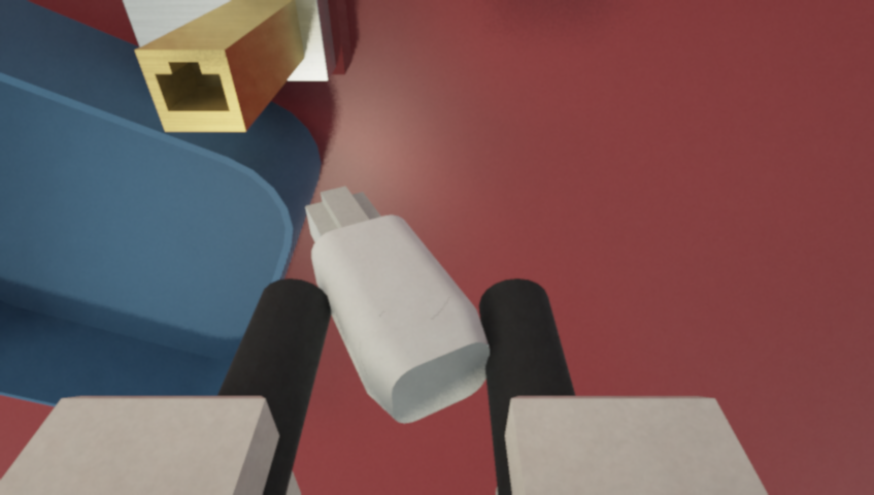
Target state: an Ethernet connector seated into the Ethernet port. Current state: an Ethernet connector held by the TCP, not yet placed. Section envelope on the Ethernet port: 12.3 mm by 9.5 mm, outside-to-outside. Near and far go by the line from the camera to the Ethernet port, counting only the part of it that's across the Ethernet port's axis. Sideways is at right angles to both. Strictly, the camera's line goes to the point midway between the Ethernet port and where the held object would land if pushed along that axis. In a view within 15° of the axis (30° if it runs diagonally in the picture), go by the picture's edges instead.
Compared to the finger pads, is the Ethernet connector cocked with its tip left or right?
left

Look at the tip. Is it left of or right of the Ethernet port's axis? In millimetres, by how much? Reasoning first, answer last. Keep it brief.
Tip at (336, 212), Ethernet port at (193, 93)
Gap along the axis ≈ 11.7 mm
Pushed straight in, it lands at (345, 183)
Its miss has a component of 176.3 px right
Scale that way ≈ 5.22 px/mm
Offset = 176.3 / 5.22 = 33.8 mm
Answer: right, 33.8 mm

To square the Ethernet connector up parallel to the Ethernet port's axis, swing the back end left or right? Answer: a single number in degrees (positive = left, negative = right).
21
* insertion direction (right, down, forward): [0.00, -0.60, 0.80]
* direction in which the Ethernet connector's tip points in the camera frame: [-0.46, -0.54, 0.71]
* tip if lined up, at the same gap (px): (164, 116)
